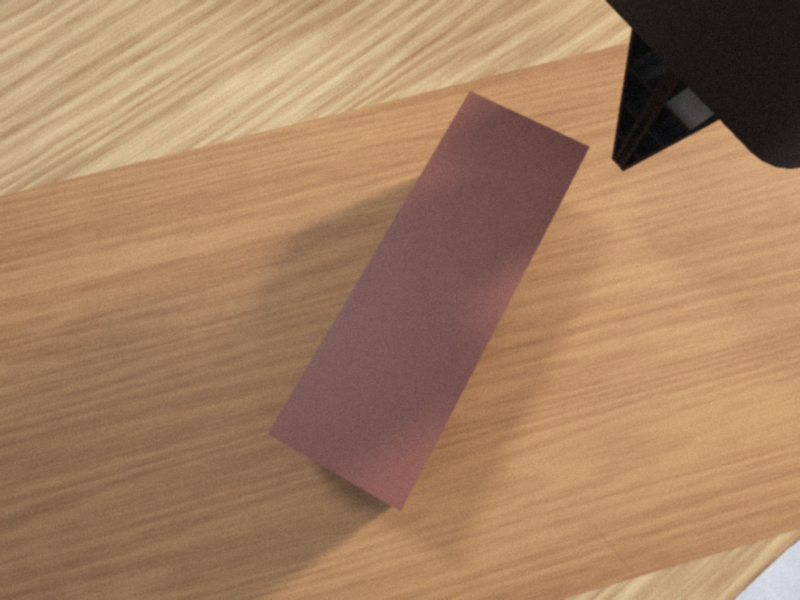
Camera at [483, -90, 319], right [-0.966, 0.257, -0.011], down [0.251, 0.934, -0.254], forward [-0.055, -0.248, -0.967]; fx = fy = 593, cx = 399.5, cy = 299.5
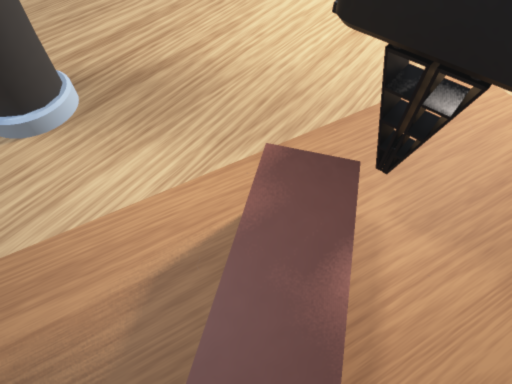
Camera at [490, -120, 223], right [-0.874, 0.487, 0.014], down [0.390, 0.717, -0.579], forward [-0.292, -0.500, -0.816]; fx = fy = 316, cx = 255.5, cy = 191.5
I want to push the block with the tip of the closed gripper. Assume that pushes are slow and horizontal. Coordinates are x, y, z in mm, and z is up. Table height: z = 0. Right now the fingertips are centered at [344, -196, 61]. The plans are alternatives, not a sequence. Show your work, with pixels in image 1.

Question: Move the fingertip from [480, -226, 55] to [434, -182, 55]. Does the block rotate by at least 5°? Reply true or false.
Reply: Center of mass: [434, 301]
Path: [340, 175] to [456, 234]
Looking along the push, its line passes 29 mm left of the center of mass.
Pushing on the left turns it clockwise.
Answer: true

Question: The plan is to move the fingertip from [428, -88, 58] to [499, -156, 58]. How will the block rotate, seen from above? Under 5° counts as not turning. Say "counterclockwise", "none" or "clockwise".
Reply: Center of mass: [434, 301]
Path: [531, 426] to [334, 319]
Looking along the push, its line passes 35 mm left of the center of mass.
Pushing on the left turns it clockwise.
Answer: clockwise

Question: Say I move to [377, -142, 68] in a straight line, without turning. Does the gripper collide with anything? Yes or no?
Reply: Path of the gripper's tip: [629, 156] to [607, 275]
Height above the table: 61 mm to 68 mm
Nothing is in the way.
Answer: No
